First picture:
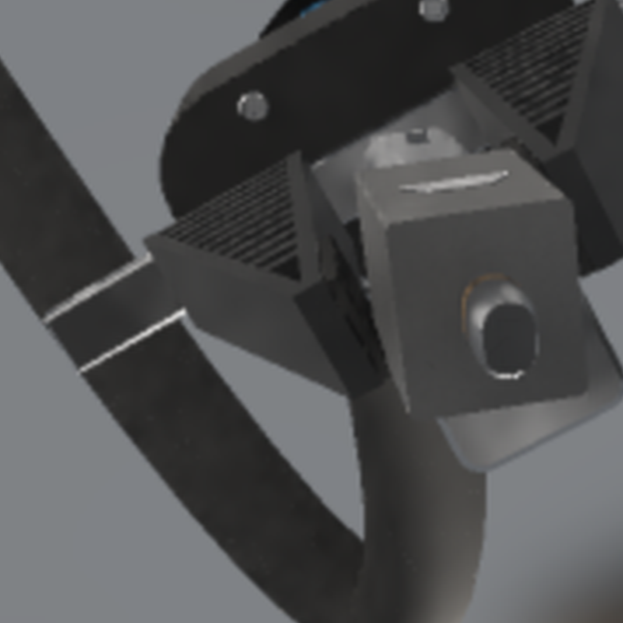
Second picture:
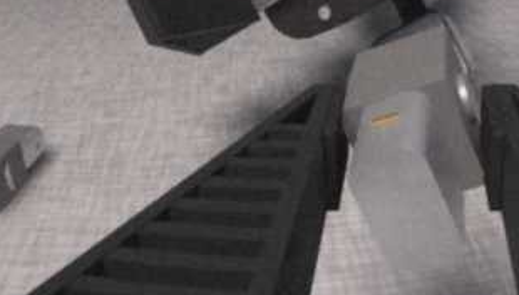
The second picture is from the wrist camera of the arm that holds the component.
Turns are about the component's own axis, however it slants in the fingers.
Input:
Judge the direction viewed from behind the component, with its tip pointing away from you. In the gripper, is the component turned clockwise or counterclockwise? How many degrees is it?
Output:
21° counterclockwise

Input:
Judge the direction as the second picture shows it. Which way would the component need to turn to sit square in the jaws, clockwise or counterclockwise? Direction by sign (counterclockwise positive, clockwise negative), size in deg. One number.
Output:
-21
